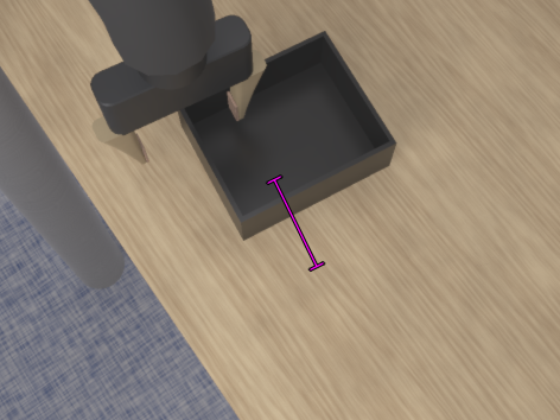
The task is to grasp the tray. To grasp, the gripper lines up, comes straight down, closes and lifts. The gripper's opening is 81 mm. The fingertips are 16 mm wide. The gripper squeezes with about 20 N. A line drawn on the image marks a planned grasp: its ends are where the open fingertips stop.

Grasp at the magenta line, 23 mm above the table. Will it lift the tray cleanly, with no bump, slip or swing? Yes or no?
Yes
